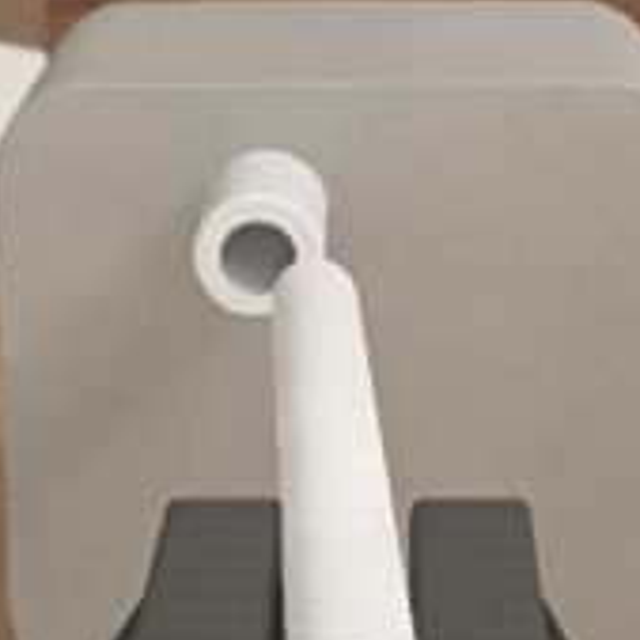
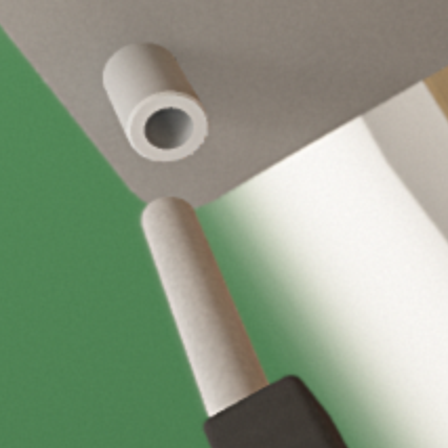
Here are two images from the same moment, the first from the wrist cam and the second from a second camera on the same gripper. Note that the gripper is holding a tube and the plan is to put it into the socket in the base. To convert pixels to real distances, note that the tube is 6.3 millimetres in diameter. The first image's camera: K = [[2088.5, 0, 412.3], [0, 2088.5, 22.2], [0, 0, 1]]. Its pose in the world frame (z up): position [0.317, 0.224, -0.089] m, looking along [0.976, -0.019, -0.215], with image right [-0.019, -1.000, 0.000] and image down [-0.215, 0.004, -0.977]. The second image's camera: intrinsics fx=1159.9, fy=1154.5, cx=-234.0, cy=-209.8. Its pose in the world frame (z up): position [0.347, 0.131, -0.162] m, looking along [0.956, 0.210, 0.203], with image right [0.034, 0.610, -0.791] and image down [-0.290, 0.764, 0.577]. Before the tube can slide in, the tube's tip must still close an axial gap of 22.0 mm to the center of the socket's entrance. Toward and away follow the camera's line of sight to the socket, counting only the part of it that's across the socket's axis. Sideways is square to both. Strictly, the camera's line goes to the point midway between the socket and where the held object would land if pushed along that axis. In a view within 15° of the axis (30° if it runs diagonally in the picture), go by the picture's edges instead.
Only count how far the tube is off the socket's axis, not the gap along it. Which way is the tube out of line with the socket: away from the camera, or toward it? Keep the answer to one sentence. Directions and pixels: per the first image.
It is out of line toward the camera.
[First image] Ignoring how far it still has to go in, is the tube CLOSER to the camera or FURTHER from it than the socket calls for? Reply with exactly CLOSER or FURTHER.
CLOSER
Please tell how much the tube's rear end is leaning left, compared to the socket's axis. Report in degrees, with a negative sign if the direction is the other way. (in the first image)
-3.2
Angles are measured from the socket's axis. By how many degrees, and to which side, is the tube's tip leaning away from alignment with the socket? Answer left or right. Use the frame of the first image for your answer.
3.2 degrees, left
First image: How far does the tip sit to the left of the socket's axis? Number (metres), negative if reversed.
-0.0048
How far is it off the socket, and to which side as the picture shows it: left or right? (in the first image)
4.8 mm to the right
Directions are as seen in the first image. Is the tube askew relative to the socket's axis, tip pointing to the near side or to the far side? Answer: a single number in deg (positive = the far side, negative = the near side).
2.2
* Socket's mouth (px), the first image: [258, 257]
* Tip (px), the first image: [314, 299]
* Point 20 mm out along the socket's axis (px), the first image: [244, 343]
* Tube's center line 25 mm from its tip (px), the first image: [327, 424]
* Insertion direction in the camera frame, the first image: [-0.02, -0.21, 0.98]
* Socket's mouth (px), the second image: [168, 128]
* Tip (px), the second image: [168, 219]
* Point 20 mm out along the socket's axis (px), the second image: [218, 222]
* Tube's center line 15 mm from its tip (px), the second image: [202, 306]
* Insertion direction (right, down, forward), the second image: [0.03, -0.29, 0.96]
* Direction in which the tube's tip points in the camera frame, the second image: [0.09, -0.26, 0.96]
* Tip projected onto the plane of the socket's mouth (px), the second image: [121, 116]
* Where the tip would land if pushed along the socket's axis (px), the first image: [321, 210]
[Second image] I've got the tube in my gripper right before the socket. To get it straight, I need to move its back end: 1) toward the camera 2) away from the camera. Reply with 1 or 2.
2
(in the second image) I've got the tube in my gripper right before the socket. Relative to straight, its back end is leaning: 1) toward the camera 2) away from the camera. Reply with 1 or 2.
1
